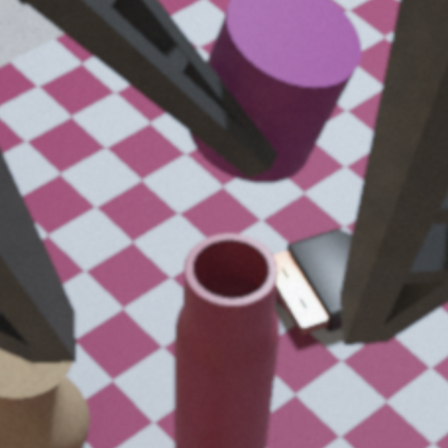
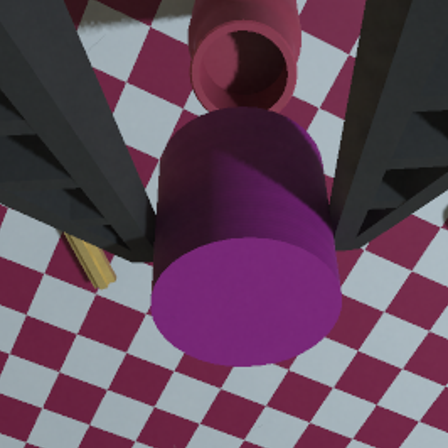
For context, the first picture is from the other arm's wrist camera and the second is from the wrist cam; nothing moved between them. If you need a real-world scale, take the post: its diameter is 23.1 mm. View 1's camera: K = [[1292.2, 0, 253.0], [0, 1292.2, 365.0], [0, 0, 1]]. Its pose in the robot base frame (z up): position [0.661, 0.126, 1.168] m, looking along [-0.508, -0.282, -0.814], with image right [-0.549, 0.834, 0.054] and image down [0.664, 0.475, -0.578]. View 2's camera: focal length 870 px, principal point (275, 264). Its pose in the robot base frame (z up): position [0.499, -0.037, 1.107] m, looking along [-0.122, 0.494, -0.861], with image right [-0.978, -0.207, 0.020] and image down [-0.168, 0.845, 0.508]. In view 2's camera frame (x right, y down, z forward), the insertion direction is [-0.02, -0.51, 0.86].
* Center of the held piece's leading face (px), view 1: (248, 132)
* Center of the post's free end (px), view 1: (231, 268)
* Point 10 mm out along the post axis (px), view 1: (232, 241)
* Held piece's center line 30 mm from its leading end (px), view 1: (294, 32)
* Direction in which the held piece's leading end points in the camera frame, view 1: [-0.30, 0.50, 0.81]
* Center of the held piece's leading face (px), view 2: (241, 173)
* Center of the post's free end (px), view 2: (243, 74)
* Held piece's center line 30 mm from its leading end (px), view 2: (246, 306)
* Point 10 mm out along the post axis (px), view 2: (242, 90)
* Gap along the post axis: 46.1 mm
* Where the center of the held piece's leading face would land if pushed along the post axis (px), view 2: (244, 83)
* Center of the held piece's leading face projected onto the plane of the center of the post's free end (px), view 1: (239, 270)
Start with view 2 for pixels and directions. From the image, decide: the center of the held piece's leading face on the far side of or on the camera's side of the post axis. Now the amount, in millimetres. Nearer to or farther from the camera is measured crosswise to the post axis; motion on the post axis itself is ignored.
Far side, 2.0 mm
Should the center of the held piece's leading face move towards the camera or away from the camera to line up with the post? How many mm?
Towards, 2.0 mm
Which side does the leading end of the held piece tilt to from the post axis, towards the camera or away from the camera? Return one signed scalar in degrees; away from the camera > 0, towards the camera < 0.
-15
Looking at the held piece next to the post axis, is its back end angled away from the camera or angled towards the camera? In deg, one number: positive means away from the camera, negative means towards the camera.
+15
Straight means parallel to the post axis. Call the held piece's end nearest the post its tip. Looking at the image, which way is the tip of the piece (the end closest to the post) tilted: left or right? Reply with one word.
left
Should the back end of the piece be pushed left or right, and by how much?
Left, 3°
